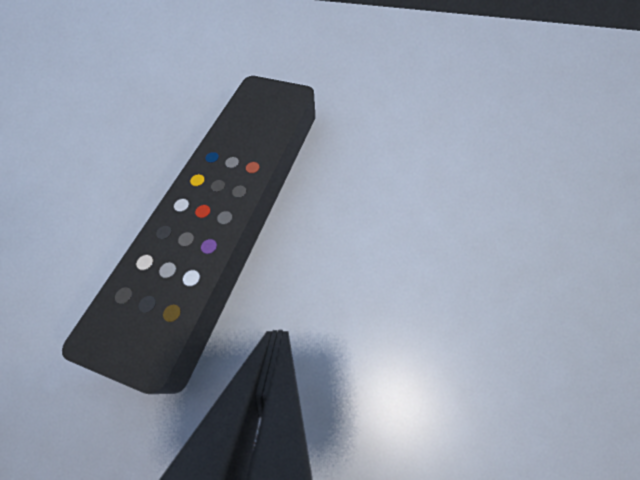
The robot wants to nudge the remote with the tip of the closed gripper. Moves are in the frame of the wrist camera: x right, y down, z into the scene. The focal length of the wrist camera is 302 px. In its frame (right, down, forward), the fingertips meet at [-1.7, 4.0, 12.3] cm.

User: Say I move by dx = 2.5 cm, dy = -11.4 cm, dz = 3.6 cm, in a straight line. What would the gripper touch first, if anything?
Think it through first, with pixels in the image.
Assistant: Path of the gripper's tip: [278, 338] to [335, 100]
Height above the table: 1.4 cm to 3.3 cm
Nothing is in the way.
Answer: Nothing
